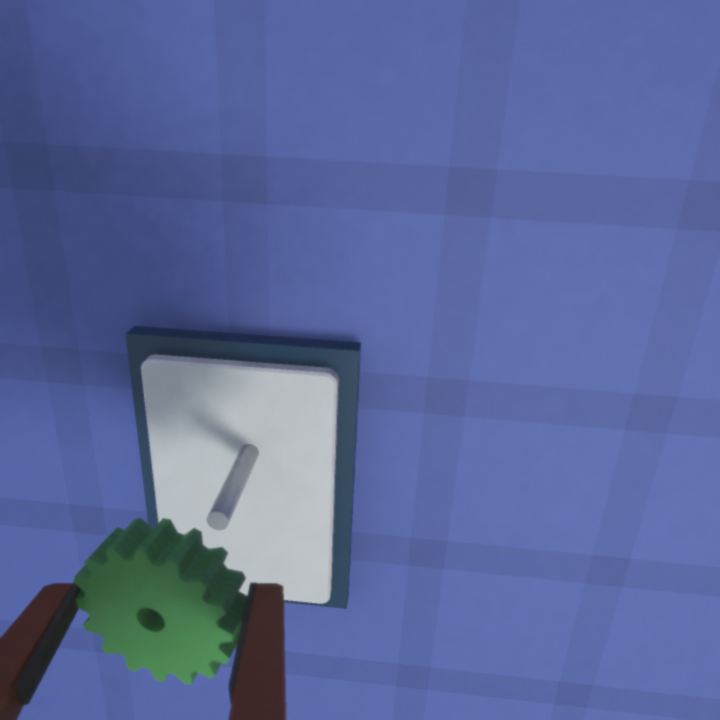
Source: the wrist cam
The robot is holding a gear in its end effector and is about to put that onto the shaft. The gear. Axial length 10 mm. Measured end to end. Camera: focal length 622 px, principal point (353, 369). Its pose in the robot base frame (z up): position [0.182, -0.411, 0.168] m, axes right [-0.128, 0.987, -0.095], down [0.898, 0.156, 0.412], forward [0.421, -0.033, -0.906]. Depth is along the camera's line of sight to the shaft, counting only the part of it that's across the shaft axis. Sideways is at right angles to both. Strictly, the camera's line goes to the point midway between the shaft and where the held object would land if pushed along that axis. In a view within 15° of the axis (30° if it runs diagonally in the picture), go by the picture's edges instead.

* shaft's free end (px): (217, 521)
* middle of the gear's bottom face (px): (174, 585)
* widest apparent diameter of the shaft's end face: 23 px
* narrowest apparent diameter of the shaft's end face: 18 px
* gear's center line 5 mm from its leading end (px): (162, 602)
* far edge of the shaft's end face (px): (213, 529)
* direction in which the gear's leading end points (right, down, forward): [0.23, -0.40, 0.89]
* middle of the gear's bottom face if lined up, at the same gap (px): (180, 600)
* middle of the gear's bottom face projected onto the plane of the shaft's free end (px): (212, 507)
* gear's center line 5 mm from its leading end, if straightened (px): (166, 602)
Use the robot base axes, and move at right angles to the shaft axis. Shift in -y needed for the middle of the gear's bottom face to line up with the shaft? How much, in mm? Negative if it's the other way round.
-1.3
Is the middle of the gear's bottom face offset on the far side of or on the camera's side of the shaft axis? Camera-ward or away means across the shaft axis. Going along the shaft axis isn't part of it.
camera's side
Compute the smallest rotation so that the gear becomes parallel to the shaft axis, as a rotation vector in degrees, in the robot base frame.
[-8, -1, 0]
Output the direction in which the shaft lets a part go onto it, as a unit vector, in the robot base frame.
[0.00, 0.00, -1.00]
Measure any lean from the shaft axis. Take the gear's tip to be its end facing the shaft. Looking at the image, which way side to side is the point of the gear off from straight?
Right
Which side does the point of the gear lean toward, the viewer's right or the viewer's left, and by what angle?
The viewer's right, 7°
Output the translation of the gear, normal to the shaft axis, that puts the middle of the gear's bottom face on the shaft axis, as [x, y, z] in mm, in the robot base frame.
[4.0, 1.3, 0.0]
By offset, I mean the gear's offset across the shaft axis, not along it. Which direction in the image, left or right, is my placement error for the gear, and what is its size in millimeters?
Left, 2.5 mm
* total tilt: 8°
